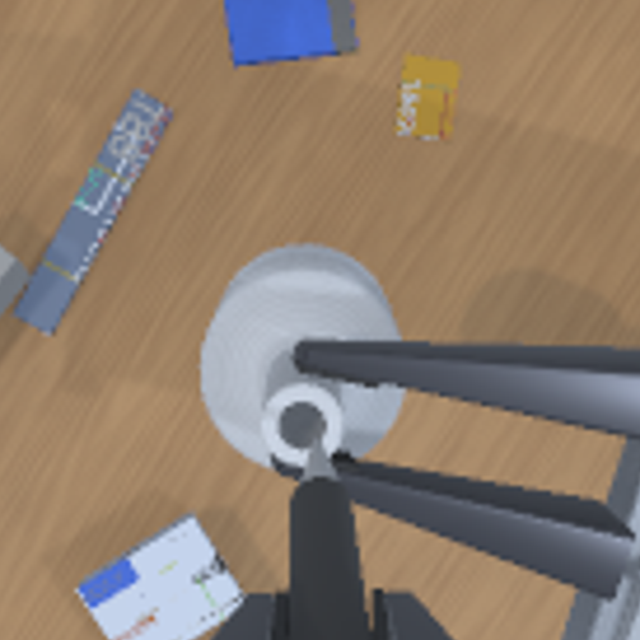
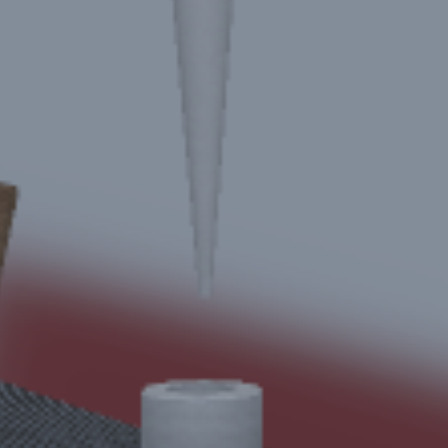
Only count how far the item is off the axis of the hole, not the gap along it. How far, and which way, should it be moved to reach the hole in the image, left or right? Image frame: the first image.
2.5 mm left
